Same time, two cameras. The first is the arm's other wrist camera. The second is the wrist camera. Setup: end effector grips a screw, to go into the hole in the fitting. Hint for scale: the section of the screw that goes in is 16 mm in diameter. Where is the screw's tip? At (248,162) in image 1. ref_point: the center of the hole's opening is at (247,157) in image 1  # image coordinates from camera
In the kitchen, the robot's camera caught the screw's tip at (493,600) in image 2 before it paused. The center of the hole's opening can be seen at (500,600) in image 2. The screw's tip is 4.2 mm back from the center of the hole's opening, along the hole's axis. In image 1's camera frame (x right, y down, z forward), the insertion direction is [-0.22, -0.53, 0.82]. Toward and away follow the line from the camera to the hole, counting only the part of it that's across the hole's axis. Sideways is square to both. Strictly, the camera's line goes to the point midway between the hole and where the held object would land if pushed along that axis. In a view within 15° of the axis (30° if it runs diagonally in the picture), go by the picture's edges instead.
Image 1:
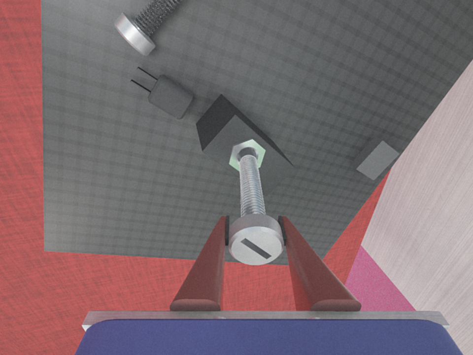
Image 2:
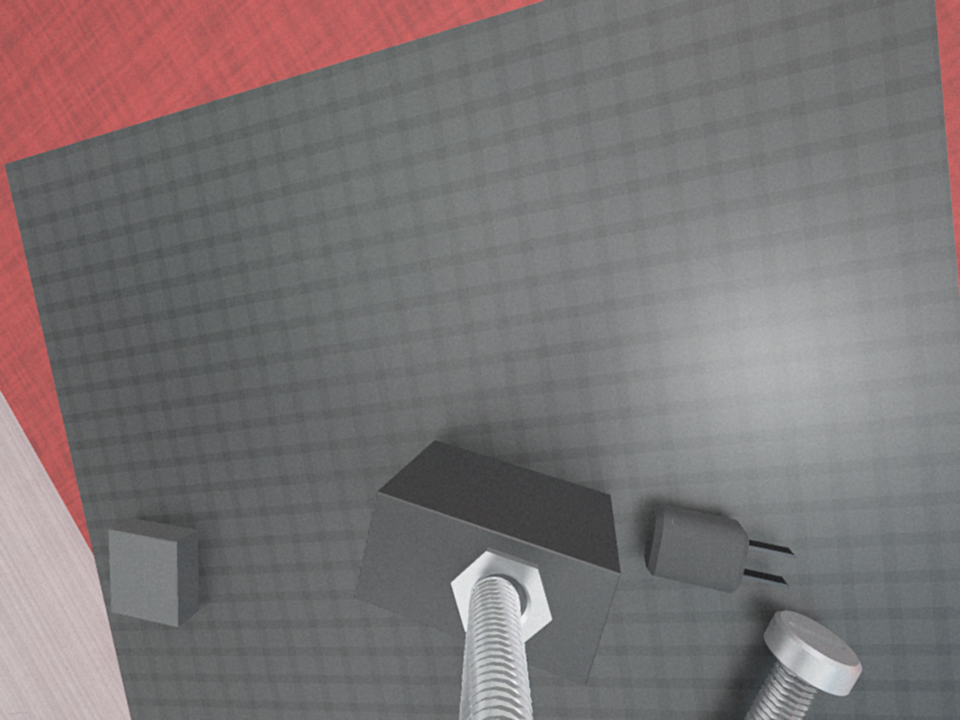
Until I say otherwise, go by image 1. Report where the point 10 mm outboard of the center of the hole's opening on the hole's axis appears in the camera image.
(250,162)
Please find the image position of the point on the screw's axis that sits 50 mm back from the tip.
(251,197)
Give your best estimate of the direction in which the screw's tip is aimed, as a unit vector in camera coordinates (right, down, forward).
[0.00, -0.54, 0.84]
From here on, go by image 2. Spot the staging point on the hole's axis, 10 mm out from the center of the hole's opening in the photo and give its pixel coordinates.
(495,620)
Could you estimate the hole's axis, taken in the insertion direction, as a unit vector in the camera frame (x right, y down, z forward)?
[0.21, -0.11, 0.97]
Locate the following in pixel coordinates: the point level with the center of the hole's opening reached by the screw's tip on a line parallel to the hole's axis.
(496,592)
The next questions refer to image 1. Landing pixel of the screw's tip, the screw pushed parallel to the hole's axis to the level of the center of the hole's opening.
(247,160)
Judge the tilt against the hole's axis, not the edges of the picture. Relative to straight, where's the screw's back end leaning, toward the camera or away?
It's leaning toward the camera.
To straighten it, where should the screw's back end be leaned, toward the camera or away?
It should be leaned away from the camera.
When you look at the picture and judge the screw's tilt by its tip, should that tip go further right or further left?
The tip should go further left.
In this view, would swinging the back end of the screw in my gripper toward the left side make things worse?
Yes
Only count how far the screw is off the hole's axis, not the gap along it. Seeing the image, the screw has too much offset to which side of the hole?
The left
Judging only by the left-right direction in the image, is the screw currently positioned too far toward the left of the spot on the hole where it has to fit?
Yes
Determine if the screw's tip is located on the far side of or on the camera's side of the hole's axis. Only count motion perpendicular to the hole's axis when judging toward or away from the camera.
Far side
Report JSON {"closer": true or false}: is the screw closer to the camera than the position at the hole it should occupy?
{"closer": false}
